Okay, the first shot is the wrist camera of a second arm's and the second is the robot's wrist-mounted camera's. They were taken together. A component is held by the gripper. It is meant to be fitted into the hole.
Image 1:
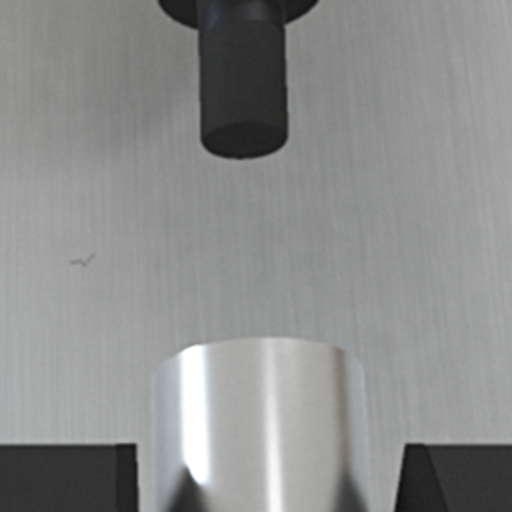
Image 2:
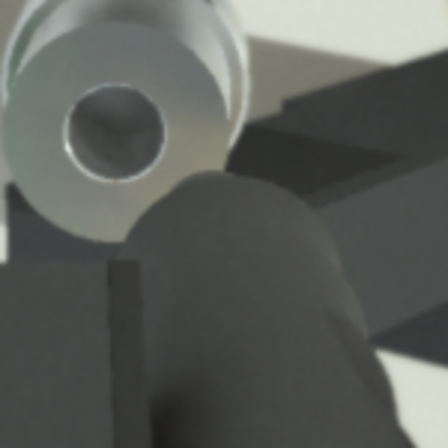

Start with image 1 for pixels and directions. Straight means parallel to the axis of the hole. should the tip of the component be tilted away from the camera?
no

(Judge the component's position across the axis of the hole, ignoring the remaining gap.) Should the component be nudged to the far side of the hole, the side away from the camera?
Yes

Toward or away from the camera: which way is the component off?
Toward the camera

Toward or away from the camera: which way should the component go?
Away from the camera
